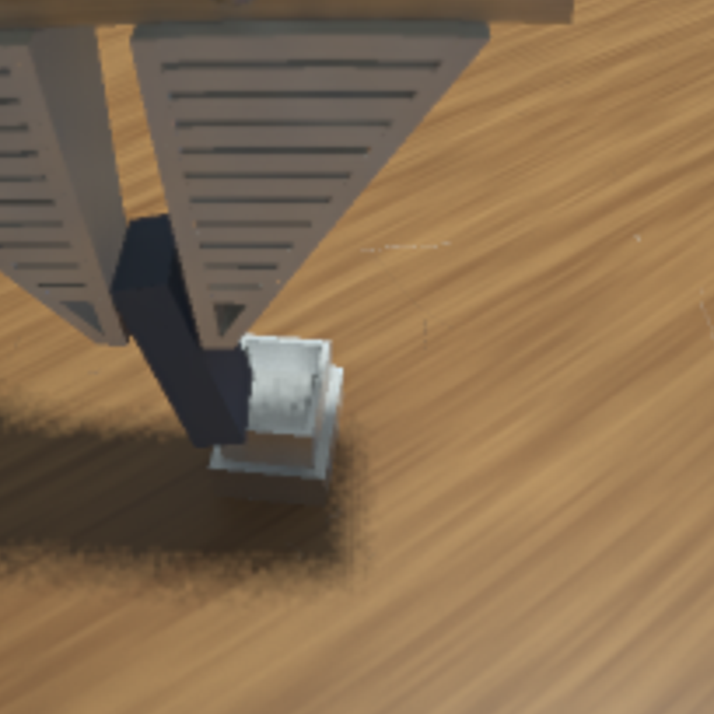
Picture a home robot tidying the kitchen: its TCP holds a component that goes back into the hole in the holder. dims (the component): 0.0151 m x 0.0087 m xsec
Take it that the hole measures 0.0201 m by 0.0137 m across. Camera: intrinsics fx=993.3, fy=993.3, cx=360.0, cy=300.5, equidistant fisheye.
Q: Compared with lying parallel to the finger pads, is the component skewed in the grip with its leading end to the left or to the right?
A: right

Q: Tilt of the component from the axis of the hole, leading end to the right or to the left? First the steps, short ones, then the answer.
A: Leading end at (225, 409)
30 mm back along its center line: (163, 284)
If it were straight, that would be at (205, 272)
The difference has a component of 42.9 px to the left
At about 6.84 px/mm, that's 42.9 / 6.84 = 6.3 mm
Its top leans asin(6.3 / 30) = 12° that way, so its leading end points to the right
Final answer: right

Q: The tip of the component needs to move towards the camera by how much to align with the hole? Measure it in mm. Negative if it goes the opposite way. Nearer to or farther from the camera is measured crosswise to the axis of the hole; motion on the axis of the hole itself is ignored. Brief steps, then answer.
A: Leading end at (225, 409), hole at (275, 382)
Gap along the axis ≈ 3.2 mm
Pushed straight in, it lands at (227, 421)
Its miss has a component of 32.9 px nearer to the camera
Scale that way ≈ 4.32 px/mm
Offset = 32.9 / 4.32 = 7.6 mm
Final answer: -7.6

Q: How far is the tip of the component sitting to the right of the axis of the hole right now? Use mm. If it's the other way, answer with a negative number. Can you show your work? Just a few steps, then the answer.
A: Leading end at (225, 409), hole at (275, 382)
Gap along the axis ≈ 3.2 mm
Pushed straight in, it lands at (227, 421)
Its miss has a component of 52.6 px to the left
Scale that way ≈ 5.82 px/mm
Offset = 52.6 / 5.82 = 9.0 mm
Final answer: -9.0

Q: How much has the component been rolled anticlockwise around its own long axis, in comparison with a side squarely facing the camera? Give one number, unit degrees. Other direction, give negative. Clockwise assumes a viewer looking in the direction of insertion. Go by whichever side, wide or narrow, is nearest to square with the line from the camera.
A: -27
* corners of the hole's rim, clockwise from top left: (247, 339), (322, 345), (305, 430), (225, 422)
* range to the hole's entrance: 17.3 cm
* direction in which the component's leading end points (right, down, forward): [0.21, 0.68, 0.70]
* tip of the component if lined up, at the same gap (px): (274, 370)
